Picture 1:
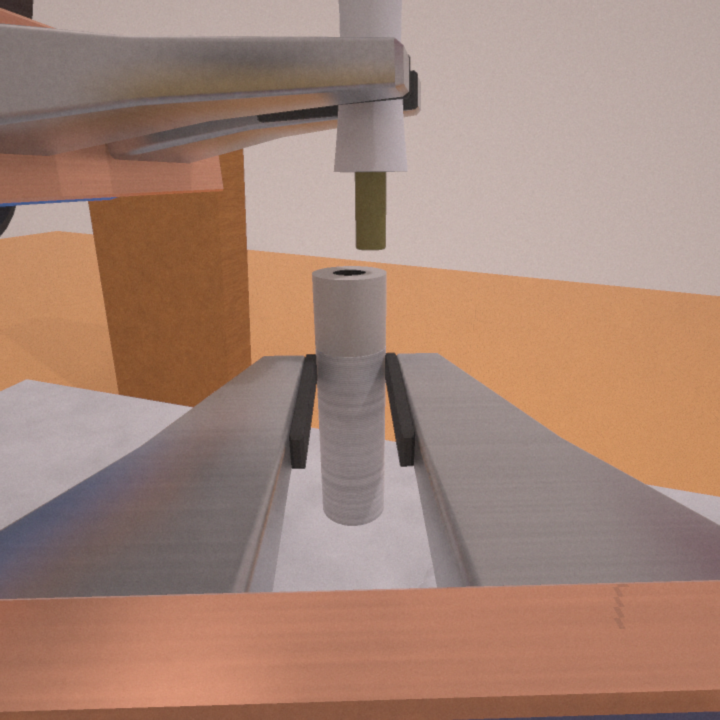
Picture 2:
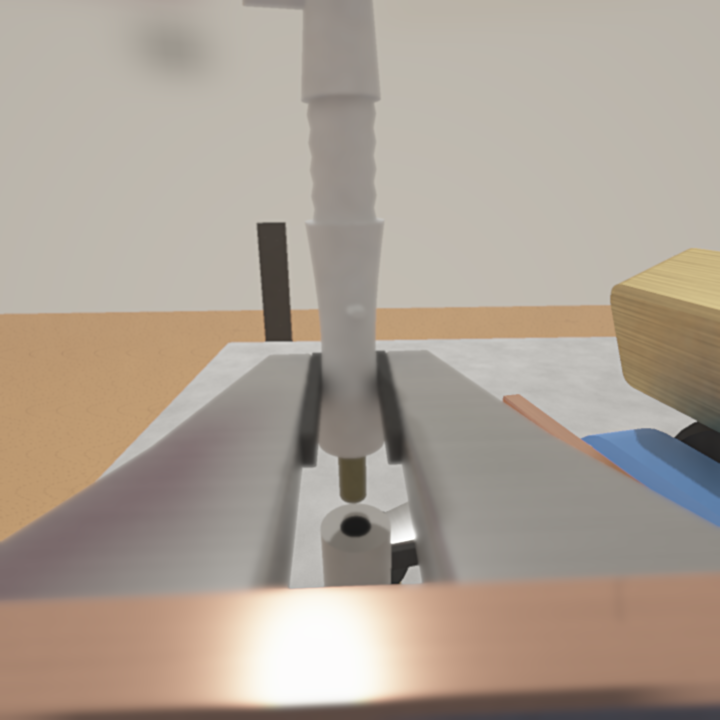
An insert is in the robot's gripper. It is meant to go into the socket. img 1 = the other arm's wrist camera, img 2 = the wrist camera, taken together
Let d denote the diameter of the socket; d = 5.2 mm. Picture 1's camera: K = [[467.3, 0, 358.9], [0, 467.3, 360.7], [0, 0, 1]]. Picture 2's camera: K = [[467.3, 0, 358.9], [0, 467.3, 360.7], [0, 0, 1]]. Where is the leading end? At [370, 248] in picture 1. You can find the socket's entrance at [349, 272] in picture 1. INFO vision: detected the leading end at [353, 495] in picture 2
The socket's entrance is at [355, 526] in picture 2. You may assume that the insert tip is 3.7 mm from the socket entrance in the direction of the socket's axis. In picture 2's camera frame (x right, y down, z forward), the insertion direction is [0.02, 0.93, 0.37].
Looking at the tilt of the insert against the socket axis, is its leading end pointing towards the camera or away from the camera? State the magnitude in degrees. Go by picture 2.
0.0°
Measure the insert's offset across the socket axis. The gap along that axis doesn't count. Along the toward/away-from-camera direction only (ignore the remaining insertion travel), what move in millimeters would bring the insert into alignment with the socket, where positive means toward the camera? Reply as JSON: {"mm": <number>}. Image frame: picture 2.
{"mm": 3}
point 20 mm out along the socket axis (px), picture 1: [346, 128]
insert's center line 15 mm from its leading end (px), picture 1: [370, 138]
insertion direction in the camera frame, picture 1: [0.01, 0.93, 0.36]
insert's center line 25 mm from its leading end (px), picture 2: [348, 356]
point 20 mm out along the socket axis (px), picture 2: [352, 418]
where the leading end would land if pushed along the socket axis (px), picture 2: [353, 512]
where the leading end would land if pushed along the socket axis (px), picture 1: [370, 272]
